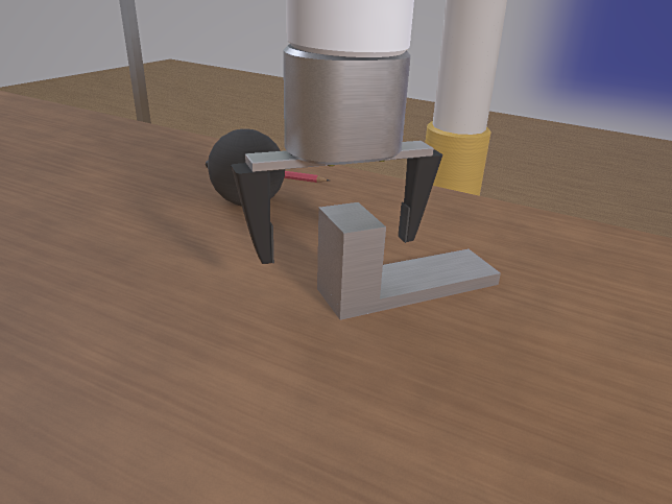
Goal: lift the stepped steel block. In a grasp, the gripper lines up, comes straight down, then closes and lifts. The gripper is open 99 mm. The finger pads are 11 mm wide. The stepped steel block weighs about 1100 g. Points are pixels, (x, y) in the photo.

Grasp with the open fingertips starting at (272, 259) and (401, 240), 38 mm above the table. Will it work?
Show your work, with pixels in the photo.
Way in: clear.
The fingers overlap it by 29 mm from their tips.
Width at the pads: 30 mm
Once gripped, the pads press on it head-on.
Weight: about 1100 g
Center of mass: (379, 266), 27 mm horizontally from the middle of where it's gripped
The pads can hold that.
Answer: Yes.
